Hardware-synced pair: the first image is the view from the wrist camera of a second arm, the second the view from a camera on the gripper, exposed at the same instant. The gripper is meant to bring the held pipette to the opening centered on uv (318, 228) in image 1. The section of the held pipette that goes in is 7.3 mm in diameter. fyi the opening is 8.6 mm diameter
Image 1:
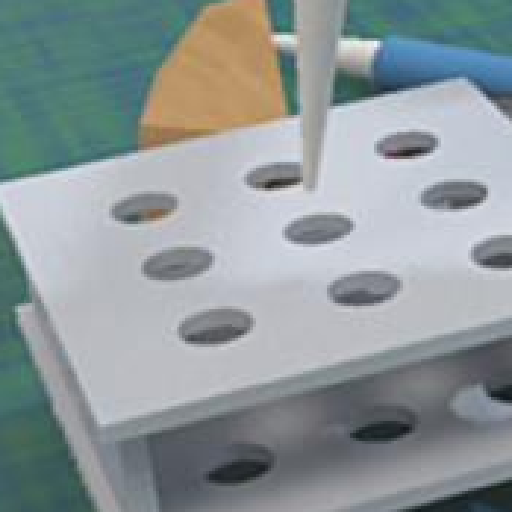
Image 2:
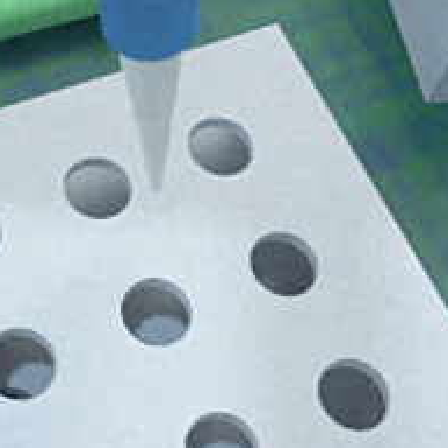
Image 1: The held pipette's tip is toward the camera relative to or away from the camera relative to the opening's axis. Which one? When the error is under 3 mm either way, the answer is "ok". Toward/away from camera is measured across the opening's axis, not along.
Toward

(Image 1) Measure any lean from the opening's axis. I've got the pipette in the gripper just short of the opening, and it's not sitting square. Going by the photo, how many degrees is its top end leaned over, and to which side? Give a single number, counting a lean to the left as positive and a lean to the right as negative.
-10°

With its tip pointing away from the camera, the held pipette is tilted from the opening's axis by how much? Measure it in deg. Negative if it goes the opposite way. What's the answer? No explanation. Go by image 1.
+2

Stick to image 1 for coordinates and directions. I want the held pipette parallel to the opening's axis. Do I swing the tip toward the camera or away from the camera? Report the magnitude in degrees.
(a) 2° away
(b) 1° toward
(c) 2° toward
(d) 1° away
c
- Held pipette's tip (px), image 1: (309, 189)
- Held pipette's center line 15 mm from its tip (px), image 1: (316, 67)
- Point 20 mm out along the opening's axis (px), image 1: (298, 74)
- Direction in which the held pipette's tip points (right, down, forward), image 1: [-0.08, 0.91, 0.40]
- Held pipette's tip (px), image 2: (156, 187)
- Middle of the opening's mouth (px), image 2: (156, 311)
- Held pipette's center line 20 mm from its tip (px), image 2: (152, 93)
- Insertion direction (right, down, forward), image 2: [-0.14, 0.62, 0.77]
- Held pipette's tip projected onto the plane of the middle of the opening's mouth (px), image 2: (143, 228)
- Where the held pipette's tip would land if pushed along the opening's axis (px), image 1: (320, 269)
